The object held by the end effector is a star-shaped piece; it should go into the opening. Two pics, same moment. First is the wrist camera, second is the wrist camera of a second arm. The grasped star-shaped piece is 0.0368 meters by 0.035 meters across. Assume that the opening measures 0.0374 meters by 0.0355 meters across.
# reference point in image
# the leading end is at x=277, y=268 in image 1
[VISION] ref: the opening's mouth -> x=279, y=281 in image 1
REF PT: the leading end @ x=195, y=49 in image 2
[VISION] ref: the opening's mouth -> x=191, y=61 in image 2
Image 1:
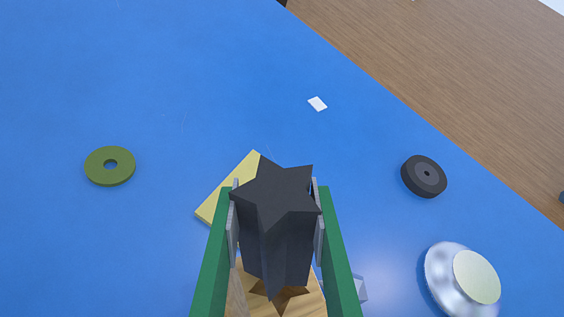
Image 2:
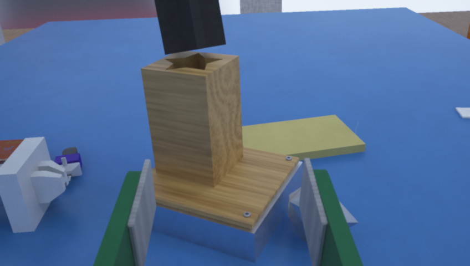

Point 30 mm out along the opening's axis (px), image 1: x=294, y=266
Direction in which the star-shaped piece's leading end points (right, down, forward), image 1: [-0.01, 0.64, 0.77]
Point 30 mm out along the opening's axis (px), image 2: x=186, y=10
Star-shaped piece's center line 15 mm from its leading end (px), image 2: x=190, y=24
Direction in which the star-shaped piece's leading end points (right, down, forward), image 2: [0.16, 0.96, 0.21]
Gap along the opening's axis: 5.7 mm
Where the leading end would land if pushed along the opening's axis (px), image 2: x=196, y=58
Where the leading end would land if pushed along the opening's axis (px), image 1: x=274, y=271

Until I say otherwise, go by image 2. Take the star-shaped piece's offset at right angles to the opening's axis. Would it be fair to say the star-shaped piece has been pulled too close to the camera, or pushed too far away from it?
pushed

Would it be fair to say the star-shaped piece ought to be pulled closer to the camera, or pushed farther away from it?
pulled

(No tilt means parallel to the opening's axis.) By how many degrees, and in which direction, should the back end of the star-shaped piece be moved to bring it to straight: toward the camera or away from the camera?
14°, toward the camera

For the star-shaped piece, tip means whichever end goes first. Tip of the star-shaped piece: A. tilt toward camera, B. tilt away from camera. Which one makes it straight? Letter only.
B

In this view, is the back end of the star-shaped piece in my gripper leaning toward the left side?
Yes

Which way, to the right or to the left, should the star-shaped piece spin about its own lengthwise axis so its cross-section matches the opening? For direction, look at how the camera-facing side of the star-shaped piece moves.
Right

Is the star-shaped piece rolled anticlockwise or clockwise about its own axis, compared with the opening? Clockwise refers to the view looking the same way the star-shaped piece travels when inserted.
Clockwise
